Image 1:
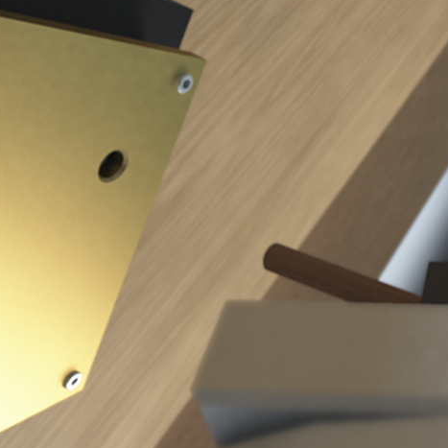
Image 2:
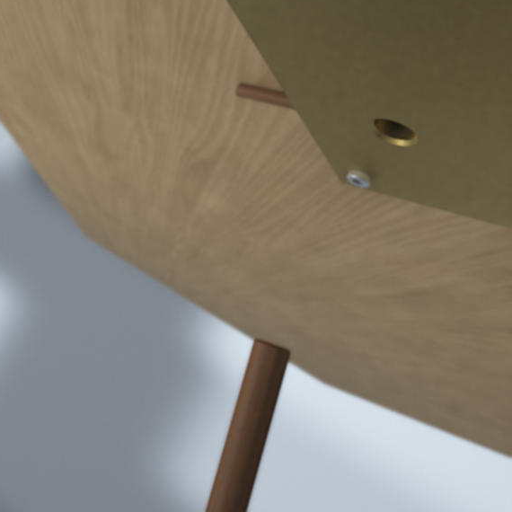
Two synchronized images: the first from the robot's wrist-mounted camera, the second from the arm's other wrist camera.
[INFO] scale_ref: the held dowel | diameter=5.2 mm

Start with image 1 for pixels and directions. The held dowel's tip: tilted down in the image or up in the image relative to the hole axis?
down
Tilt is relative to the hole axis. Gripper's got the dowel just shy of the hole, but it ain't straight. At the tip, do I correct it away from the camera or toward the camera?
Toward
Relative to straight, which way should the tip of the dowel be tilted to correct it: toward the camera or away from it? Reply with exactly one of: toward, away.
toward
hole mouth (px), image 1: (113, 165)
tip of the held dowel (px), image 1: (271, 256)
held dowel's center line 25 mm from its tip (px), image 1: (392, 302)
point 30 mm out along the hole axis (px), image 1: (240, 238)
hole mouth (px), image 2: (392, 132)
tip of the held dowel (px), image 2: (272, 344)
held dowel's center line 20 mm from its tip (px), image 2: (233, 483)
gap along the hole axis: 36.8 mm
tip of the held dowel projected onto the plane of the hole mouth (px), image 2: (392, 132)
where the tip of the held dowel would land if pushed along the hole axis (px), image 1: (113, 166)
